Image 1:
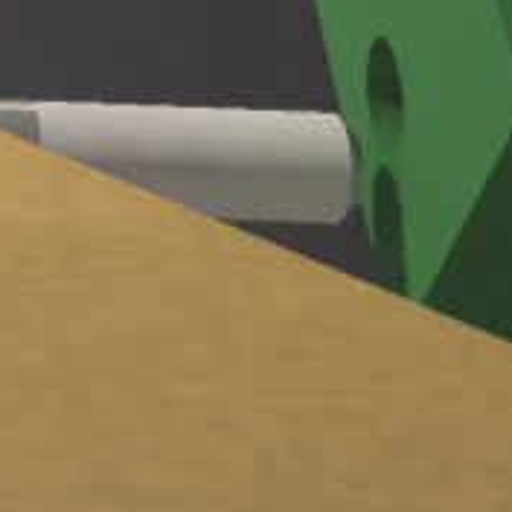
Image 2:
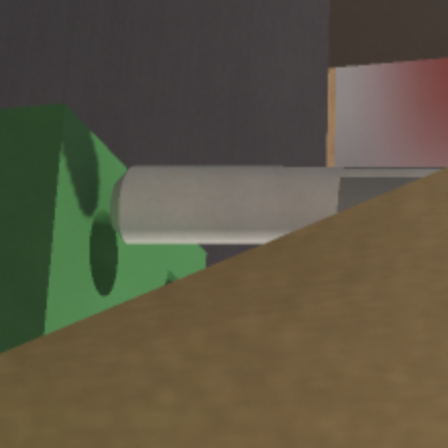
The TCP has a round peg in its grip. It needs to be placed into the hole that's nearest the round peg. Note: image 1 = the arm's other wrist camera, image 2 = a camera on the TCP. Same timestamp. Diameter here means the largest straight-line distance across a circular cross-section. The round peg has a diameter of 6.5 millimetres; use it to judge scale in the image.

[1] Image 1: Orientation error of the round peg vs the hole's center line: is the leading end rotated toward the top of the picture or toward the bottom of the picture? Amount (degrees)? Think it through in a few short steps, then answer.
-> Leading end at (351, 168)
10 mm back along its center line: (181, 161)
If it were straight, that would be at (179, 172)
The difference has a component of 10.7 px toward the top of the picture
At about 17.0 px/mm, that's 10.7 / 17.0 = 0.6 mm
Its tail end leans asin(0.6 / 10) = 3° that way, so its leading end points toward the bottom of the picture
Final answer: down, 3°

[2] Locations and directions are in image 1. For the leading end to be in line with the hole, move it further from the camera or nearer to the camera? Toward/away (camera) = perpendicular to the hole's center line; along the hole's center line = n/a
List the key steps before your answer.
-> Image 1: leading end at (351, 168), hole at (384, 98)
Image 2: leading end at (118, 204), hole at (104, 252)
Let g be the gap along the axis, d the offset away from image 1's camera, and s the offset downward in image 1
s ≈ 4.0 mm
In image 1 it looks 2.2 mm out along the axis: 0.96 g + 0.27 d = 2.2
In image 2 it looks -3.9 mm across the axis (down is positive): -0.7 d - 0.72 s = -3.9
Solving: g = 1.9 mm, d = 1.5 mm
Final answer: nearer

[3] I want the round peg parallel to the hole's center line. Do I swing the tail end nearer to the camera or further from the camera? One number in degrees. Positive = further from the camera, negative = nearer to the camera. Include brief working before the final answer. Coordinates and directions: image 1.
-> If it were straight, the round peg would be seen about 75° from end-on
It's seen about 71° from end-on
Its tail end leans 75 - 71 = 4° nearer to the camera, so its leading end points further from the camera
Final answer: +4
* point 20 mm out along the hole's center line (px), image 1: (40, 107)
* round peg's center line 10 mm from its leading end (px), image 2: (238, 204)
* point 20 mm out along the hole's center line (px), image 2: (340, 229)
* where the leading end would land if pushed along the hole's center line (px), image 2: (95, 207)
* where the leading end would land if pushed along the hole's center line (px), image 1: (384, 168)

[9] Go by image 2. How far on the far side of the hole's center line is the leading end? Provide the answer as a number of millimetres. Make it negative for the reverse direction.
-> -1.8
